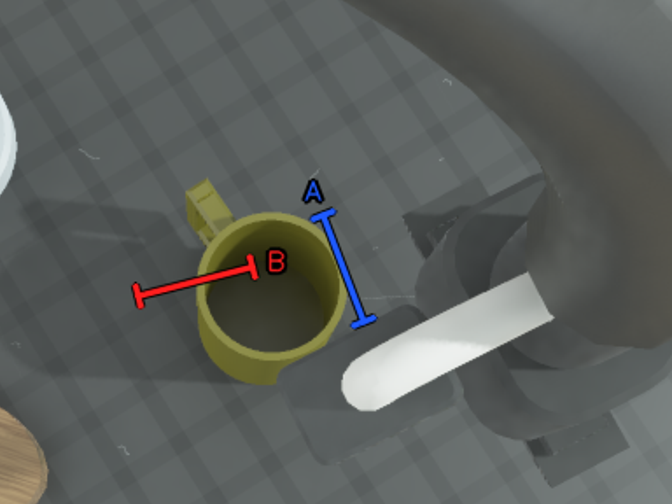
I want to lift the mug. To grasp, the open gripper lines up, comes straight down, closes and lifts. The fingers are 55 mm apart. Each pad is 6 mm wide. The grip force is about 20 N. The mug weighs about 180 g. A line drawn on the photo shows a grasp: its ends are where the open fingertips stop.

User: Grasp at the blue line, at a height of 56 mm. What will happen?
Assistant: It slips out as the fingers close.
